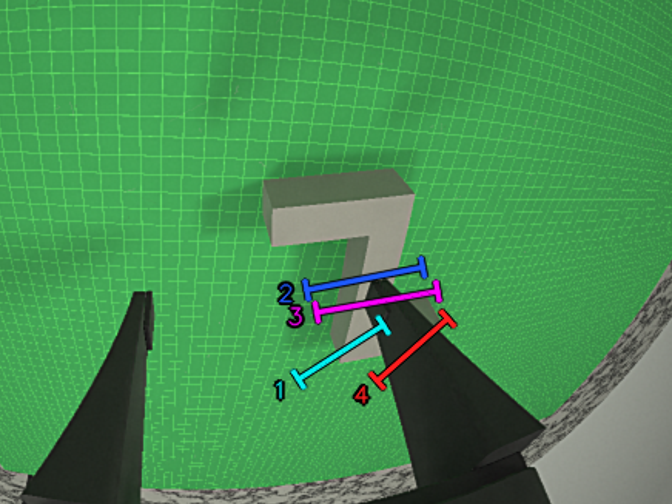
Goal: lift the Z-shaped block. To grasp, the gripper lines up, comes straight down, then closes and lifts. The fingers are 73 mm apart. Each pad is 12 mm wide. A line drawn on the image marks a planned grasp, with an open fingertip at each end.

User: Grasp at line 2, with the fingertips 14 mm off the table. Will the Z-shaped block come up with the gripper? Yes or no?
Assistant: Yes
